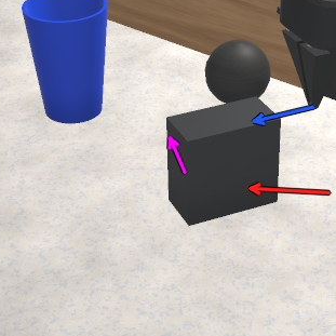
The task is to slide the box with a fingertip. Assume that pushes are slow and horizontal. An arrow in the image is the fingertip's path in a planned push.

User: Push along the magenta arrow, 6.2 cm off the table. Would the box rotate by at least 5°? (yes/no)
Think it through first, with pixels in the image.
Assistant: The push goes from (184, 172) to (170, 138).
In the image, it goes mostly up.
The center of mass is at (223, 160). Projected to the push's height, it's at (223, 139).
The push's line passes left of the center of mass.
Pushing up, left of the center of mass, turns it clockwise.
Answer: yes
